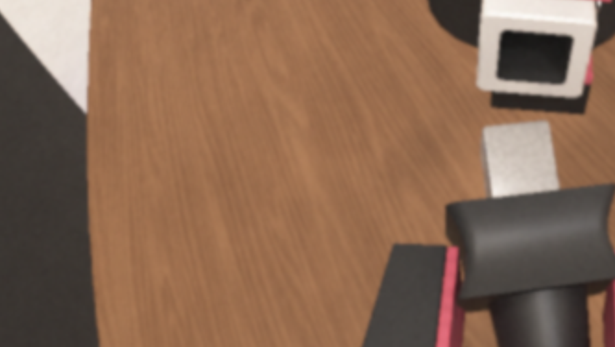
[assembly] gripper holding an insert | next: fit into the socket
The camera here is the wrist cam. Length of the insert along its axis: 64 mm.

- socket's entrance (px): x=533, y=58
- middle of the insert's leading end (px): x=512, y=133
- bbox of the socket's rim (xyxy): [495, 29, 575, 85]
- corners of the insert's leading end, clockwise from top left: x=483, y=126, x=547, y=120, x=539, y=139, x=480, y=146
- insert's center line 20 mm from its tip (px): x=530, y=250
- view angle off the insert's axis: 73°
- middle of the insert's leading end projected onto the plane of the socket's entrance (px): x=515, y=84
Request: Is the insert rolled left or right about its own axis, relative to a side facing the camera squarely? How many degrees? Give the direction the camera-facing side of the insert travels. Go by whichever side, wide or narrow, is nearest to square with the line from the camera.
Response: 7° right
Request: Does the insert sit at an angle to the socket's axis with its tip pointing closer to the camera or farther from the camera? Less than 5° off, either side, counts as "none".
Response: closer
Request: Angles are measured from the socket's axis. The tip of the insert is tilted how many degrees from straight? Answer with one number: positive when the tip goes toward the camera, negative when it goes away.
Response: +21°
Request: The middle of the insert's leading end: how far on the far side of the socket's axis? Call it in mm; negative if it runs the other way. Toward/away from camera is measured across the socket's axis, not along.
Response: 6.9
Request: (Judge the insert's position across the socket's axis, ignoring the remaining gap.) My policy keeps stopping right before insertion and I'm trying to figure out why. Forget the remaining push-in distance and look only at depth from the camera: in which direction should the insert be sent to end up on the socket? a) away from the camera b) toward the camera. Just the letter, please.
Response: b
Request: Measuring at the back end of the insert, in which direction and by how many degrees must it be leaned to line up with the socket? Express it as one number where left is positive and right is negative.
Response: +10°
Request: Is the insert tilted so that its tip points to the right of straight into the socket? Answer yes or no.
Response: no
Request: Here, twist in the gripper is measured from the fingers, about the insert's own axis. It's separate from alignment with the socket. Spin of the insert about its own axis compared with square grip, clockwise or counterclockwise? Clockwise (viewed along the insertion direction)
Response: clockwise
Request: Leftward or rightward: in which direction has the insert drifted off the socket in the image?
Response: Leftward
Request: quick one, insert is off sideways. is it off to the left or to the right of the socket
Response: to the left
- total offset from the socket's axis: 7.5 mm
